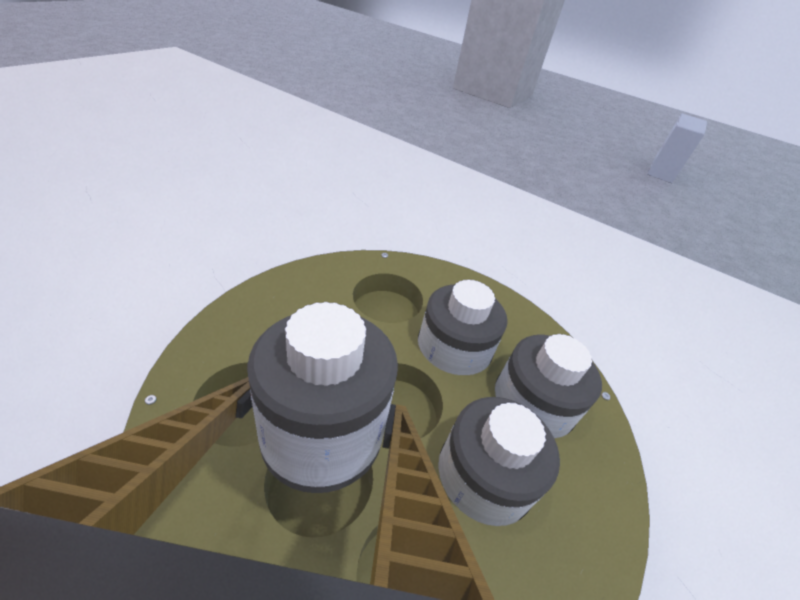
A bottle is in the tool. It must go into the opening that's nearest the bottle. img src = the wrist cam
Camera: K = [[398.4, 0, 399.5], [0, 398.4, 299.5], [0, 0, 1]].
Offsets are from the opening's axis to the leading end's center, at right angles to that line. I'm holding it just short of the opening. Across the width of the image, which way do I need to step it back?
To the left.
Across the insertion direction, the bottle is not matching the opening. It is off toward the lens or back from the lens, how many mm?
Back from the lens, 2.5 mm.
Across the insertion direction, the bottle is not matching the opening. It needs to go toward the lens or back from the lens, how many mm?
Toward the lens, 2.5 mm.
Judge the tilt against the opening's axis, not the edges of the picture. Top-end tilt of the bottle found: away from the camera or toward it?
The top end is tilted 3.0° away from the camera.
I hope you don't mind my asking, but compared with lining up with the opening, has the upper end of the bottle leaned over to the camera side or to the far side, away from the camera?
Far side
